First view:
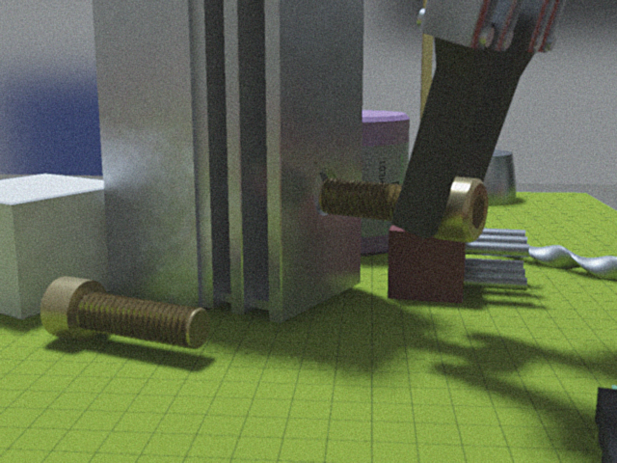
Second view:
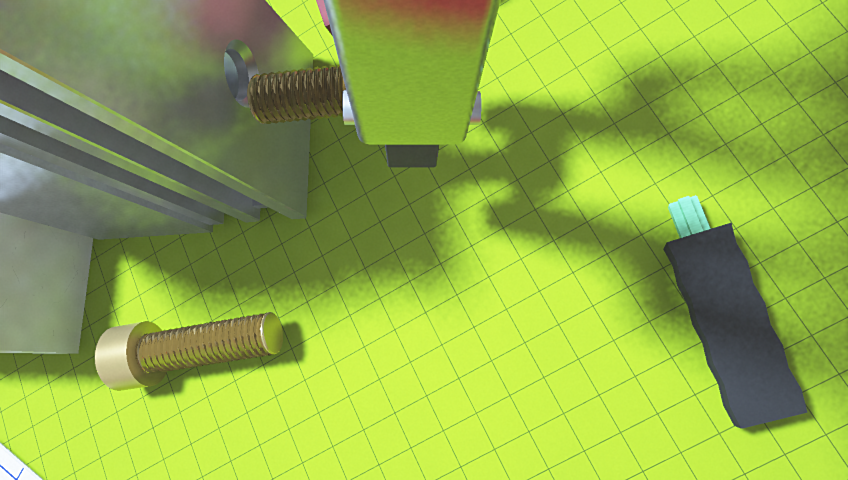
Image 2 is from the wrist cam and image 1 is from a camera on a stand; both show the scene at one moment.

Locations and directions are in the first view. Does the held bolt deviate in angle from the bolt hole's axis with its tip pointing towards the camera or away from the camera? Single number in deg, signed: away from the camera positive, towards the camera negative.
1
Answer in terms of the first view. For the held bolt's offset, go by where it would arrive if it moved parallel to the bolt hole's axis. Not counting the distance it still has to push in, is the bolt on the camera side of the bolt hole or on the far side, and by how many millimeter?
On the camera side, 7 mm.
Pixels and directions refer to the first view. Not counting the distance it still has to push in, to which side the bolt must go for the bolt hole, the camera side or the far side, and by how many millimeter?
To the far side, 7 mm.
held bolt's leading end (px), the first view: x=327, y=195
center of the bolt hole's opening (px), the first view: x=325, y=191
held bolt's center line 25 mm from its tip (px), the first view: x=397, y=203
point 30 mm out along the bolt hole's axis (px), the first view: x=407, y=199
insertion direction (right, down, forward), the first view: [-0.84, -0.11, 0.52]
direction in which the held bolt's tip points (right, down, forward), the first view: [-0.84, -0.12, 0.54]
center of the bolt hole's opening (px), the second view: x=242, y=73
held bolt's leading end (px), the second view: x=259, y=99
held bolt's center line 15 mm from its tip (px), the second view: x=316, y=93
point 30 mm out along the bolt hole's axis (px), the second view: x=357, y=58
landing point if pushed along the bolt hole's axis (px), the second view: x=240, y=101
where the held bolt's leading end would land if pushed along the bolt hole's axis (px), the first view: x=314, y=194
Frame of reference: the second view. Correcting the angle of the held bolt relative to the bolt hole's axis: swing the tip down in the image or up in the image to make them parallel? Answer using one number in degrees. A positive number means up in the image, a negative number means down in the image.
-1
